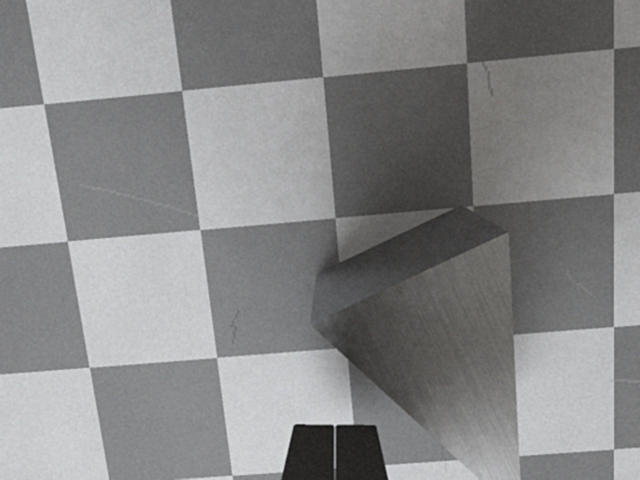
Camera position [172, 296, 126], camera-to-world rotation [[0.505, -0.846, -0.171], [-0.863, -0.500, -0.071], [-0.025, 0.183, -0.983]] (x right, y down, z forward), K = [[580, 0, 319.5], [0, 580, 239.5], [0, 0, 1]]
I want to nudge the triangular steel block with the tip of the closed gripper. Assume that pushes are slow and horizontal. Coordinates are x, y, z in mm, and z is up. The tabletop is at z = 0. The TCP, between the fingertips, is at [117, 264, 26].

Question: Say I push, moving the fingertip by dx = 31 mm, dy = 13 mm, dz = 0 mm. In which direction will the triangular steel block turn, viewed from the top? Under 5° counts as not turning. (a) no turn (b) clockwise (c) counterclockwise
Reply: b

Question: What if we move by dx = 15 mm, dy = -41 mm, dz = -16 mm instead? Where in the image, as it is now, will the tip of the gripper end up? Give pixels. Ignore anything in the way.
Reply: [532, 465]

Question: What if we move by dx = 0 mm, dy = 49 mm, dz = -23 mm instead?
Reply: [143, 308]
